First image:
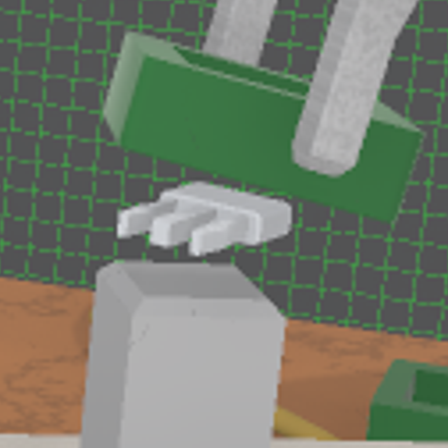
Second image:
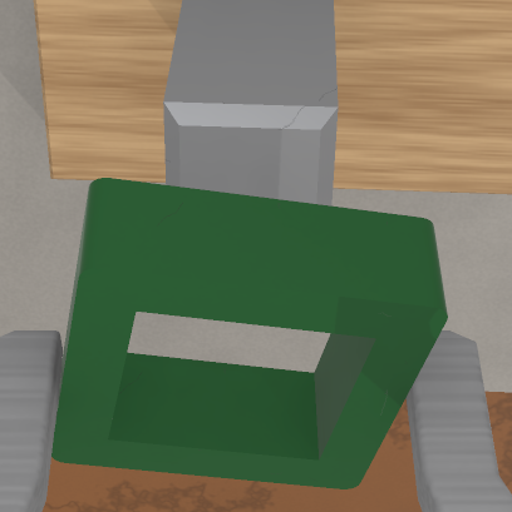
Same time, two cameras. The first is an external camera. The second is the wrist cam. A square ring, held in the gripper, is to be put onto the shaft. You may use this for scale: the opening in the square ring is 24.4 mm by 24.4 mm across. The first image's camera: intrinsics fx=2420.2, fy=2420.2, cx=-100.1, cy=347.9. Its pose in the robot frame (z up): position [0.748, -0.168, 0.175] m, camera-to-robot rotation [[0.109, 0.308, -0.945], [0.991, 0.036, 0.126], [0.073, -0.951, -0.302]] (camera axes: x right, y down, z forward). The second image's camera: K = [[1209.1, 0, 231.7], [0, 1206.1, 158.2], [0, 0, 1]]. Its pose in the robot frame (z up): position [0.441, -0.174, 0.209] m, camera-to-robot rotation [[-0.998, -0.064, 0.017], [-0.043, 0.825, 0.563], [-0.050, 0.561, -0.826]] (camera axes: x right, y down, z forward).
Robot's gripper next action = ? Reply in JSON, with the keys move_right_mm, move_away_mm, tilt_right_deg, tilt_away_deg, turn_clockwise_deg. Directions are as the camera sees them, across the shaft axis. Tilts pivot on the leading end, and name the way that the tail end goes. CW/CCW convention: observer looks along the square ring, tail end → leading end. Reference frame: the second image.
{"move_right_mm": 0.7, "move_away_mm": -4.9, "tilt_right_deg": -3, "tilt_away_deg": -12, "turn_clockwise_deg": -11}
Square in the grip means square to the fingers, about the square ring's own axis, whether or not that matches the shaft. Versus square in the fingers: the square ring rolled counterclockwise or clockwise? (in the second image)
clockwise
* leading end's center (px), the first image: (241, 166)
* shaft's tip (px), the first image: (191, 280)
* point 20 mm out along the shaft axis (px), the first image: (207, 134)
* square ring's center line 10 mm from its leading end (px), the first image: (264, 93)
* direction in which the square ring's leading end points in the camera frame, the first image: [-0.27, 0.94, 0.21]
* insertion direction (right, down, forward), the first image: [-0.07, 0.95, 0.30]
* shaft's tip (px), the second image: (248, 185)
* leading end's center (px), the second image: (234, 301)
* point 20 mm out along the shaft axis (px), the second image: (241, 291)
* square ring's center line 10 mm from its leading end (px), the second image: (234, 376)
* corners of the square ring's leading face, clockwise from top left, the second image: (90, 173), (438, 217), (349, 404), (59, 374)
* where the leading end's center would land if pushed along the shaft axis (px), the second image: (240, 216)
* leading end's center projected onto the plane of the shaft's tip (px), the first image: (227, 283)
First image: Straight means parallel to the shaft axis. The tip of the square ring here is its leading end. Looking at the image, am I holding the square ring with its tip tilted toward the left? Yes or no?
Yes
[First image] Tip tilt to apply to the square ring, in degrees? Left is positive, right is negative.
-10°
